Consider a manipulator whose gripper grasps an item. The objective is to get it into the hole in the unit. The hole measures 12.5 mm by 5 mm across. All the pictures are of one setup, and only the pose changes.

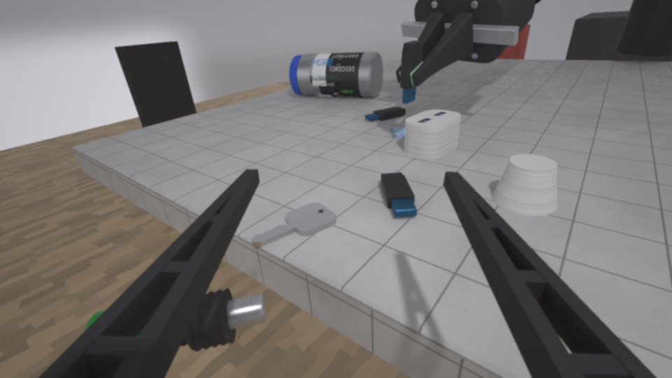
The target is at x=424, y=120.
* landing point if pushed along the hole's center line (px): x=408, y=114
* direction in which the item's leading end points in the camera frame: [0.05, 0.84, 0.54]
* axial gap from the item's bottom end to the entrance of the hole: 1.02 cm

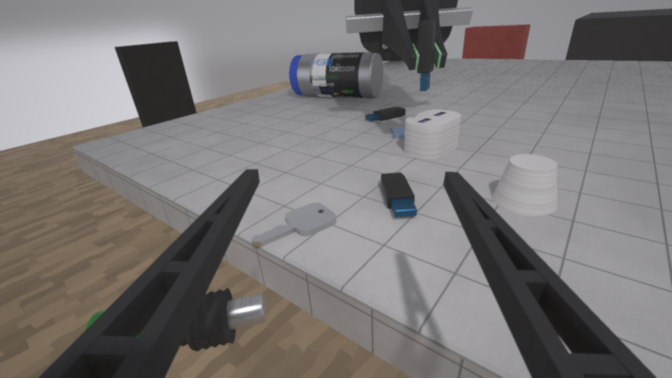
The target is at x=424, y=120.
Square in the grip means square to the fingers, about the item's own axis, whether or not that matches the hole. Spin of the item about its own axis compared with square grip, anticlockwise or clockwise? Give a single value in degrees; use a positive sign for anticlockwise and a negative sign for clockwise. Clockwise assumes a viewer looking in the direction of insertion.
-28
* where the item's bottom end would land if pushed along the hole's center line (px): x=422, y=122
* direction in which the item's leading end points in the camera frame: [0.07, 0.90, 0.42]
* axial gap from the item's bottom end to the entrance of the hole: 2.40 cm

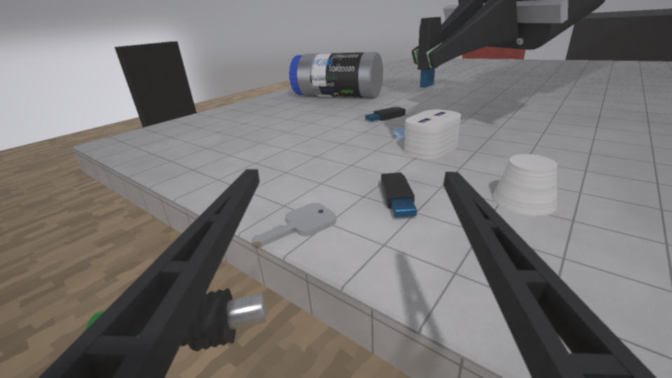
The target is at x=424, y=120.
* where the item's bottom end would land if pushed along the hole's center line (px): x=424, y=120
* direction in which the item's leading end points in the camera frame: [0.07, 0.88, 0.46]
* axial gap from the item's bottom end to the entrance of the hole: 2.54 cm

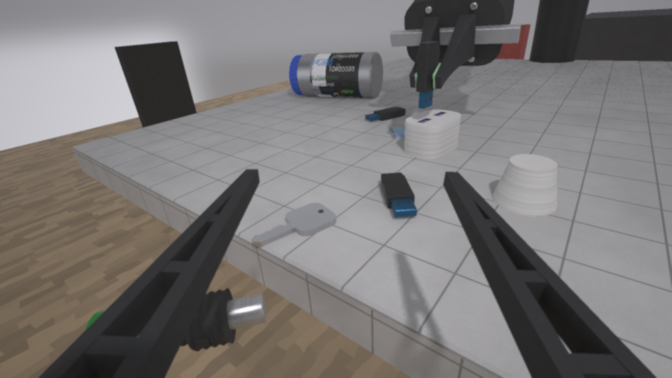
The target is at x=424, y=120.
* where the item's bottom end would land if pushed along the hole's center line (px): x=424, y=120
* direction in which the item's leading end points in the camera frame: [0.07, 0.88, 0.46]
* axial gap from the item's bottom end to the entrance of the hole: 1.05 cm

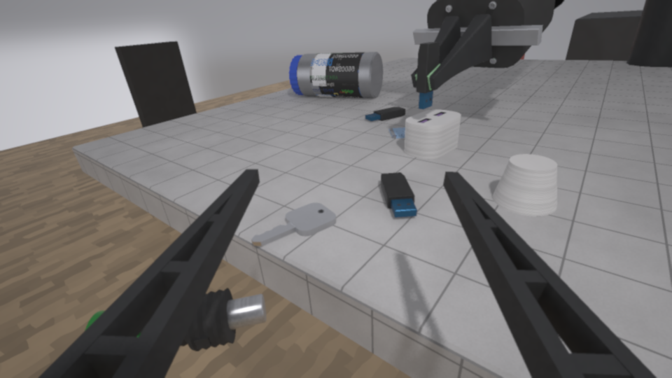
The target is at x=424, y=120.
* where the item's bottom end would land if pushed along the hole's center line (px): x=424, y=120
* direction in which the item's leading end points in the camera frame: [0.06, 0.88, 0.47]
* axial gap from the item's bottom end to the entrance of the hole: 1.00 cm

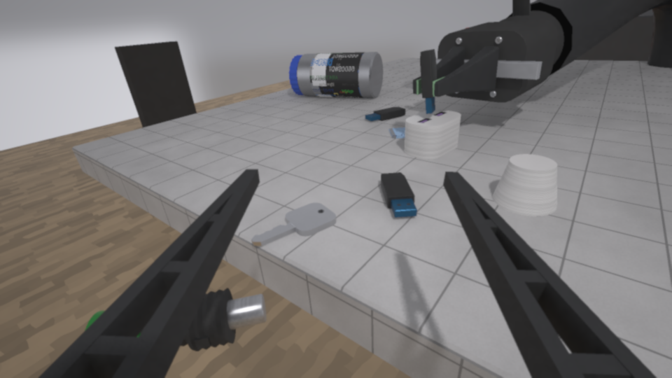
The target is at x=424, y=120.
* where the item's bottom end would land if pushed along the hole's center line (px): x=430, y=118
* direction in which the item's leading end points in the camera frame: [0.16, 0.91, 0.38]
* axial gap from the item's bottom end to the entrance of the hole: 0.48 cm

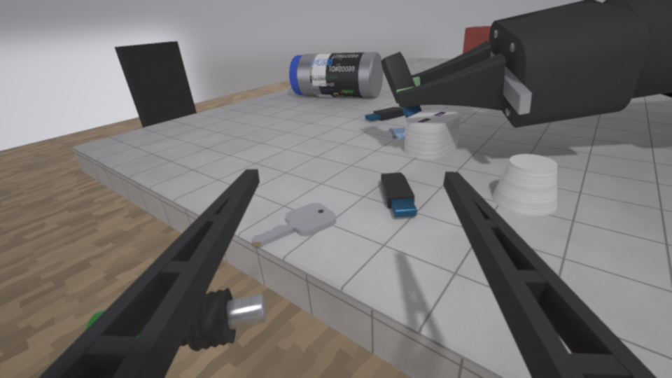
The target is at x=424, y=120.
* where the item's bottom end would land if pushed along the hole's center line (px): x=413, y=125
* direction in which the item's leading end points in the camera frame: [0.40, 0.91, 0.11]
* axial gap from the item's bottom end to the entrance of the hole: 0.80 cm

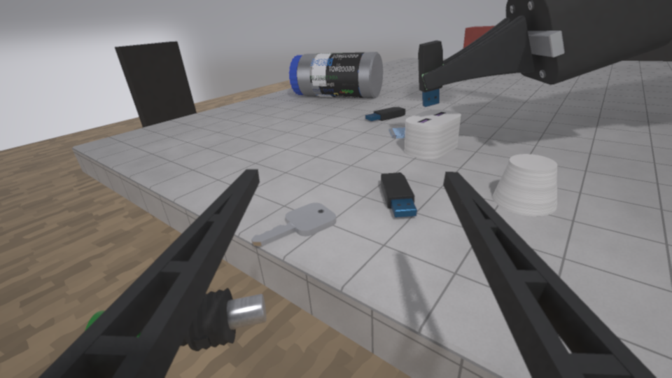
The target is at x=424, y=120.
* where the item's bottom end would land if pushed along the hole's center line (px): x=429, y=118
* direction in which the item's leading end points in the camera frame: [0.17, 0.83, 0.54]
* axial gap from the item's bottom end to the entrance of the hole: 1.03 cm
